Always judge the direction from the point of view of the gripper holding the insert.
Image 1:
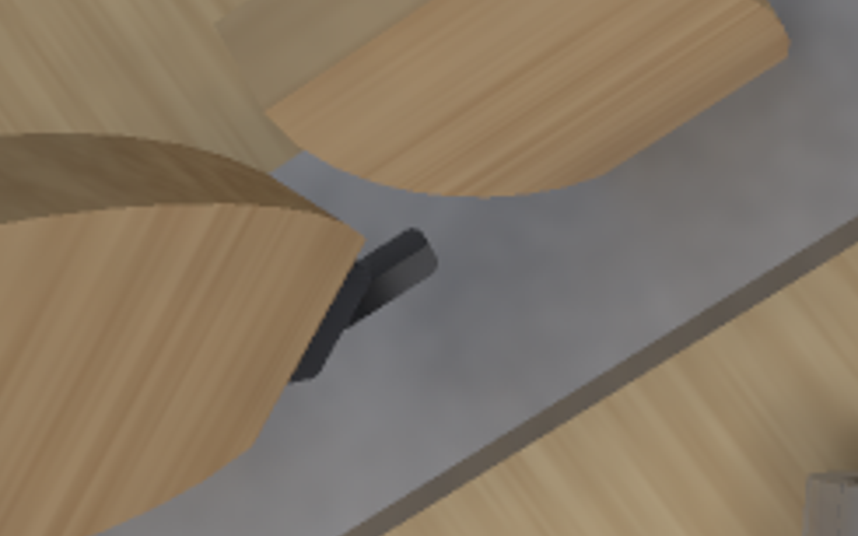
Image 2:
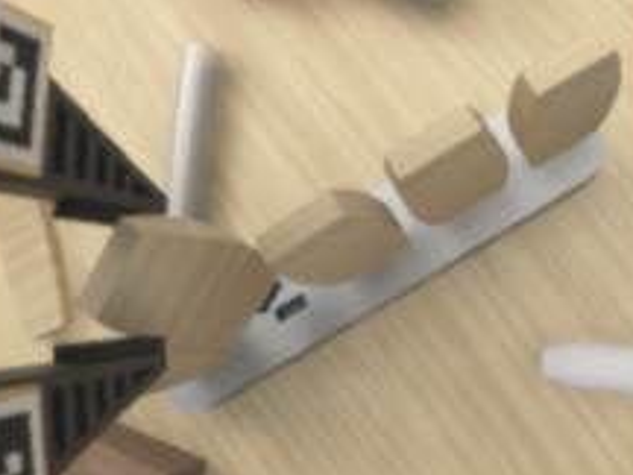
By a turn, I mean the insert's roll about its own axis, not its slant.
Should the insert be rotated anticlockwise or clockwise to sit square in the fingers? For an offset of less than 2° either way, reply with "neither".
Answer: Anticlockwise
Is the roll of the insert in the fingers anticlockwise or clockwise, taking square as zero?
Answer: Clockwise
